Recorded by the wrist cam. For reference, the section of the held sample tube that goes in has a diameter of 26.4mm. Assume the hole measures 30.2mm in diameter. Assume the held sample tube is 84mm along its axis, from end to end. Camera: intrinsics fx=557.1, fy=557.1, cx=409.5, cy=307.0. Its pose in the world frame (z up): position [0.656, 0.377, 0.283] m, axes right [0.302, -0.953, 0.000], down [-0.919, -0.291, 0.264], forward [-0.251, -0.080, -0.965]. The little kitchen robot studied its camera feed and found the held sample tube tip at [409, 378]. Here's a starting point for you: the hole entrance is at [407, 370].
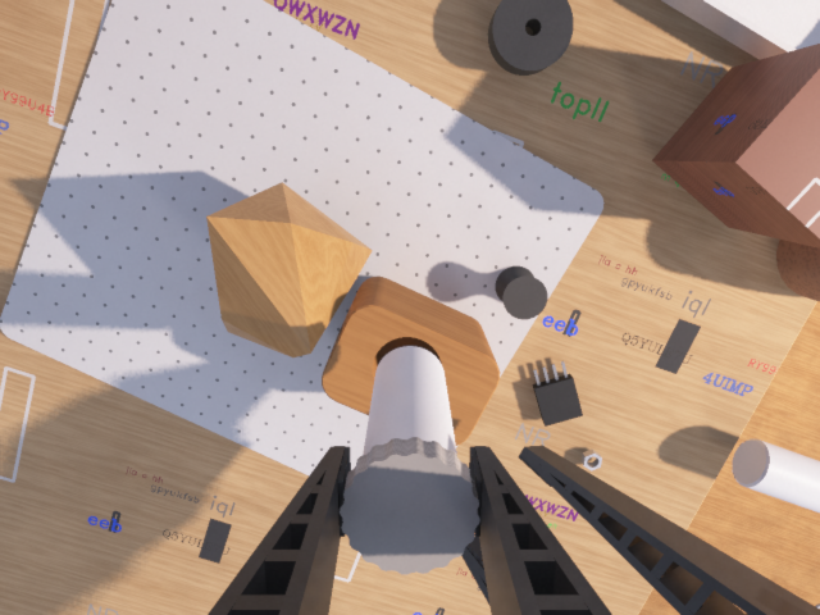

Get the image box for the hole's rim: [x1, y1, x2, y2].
[372, 336, 441, 402]
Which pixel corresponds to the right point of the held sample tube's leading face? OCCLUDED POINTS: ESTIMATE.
[441, 378]
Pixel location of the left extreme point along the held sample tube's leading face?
[378, 377]
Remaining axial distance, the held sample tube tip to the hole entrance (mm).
27.1 mm
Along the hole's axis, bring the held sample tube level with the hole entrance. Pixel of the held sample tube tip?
[409, 353]
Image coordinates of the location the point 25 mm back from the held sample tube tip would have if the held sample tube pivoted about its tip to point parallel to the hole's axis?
[409, 406]
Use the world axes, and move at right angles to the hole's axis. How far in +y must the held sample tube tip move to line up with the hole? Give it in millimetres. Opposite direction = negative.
-1.1
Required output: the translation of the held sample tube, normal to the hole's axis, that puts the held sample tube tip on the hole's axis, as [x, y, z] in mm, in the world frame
[-7.6, -1.1, 0.0]
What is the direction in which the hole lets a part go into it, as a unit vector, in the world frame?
[0.00, 0.00, -1.00]
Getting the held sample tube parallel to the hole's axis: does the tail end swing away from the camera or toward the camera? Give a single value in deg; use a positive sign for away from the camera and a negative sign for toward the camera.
0.0
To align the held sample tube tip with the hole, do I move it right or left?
Left
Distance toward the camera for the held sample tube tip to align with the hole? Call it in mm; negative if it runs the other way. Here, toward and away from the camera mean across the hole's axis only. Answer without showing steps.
-7.5
